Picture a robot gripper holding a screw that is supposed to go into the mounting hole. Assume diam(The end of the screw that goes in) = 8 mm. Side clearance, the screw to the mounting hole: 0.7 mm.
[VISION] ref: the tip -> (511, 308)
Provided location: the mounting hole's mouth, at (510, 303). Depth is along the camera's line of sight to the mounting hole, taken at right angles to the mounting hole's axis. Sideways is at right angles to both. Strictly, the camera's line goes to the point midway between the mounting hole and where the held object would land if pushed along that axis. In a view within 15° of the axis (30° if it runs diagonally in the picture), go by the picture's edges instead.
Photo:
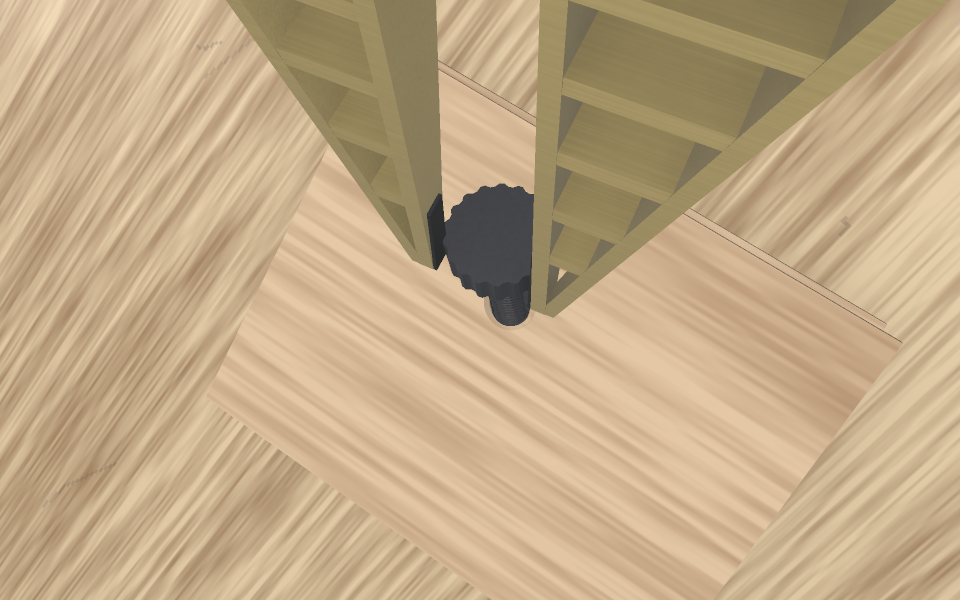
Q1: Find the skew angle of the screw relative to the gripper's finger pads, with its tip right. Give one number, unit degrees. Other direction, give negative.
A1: 3

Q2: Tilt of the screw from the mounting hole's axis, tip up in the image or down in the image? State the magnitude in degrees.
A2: down, 20°

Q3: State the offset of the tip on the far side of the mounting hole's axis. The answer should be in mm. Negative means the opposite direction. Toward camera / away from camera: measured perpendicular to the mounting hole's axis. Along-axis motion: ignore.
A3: -0.8

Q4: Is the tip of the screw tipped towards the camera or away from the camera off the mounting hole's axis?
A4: away
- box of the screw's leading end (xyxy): [492, 291, 529, 326]
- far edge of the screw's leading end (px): (493, 316)
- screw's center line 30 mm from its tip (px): (501, 246)
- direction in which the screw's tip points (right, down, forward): [0.10, 0.37, 0.92]
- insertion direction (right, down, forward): [0.29, -0.15, 0.95]
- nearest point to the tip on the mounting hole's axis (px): (505, 306)
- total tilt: 32°
